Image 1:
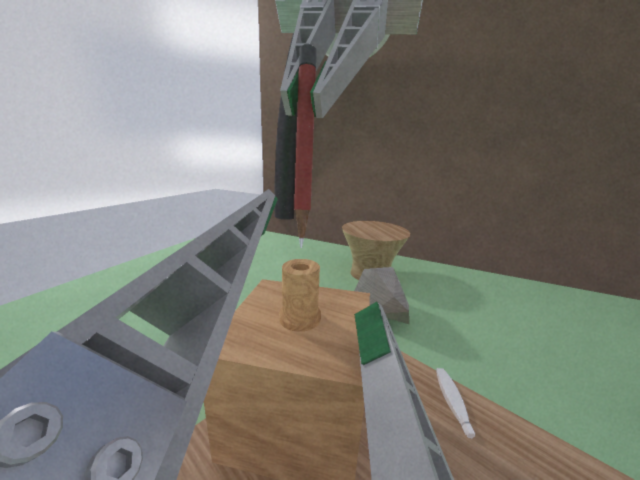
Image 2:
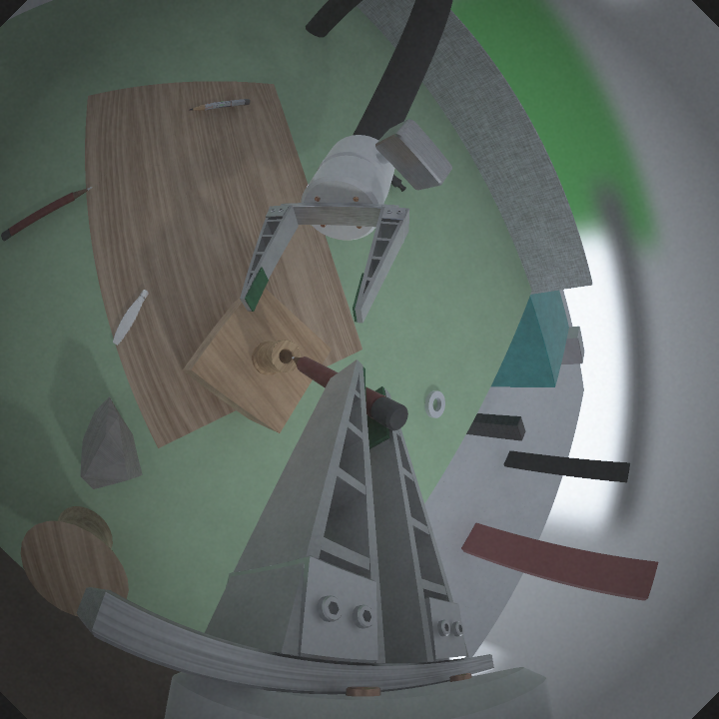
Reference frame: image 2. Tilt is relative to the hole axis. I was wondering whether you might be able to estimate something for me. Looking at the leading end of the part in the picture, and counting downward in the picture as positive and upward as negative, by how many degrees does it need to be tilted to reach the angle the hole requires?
+12°
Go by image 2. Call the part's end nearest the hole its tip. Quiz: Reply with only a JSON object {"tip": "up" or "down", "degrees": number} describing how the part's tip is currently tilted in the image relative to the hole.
{"tip": "up", "degrees": 12}
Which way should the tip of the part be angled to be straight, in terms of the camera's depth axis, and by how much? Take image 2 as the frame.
Toward the camera, 8°
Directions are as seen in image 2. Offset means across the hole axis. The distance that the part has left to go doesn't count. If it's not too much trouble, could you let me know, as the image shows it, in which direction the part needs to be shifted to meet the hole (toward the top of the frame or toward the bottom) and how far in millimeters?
Toward the top of the frame, 1.5 mm
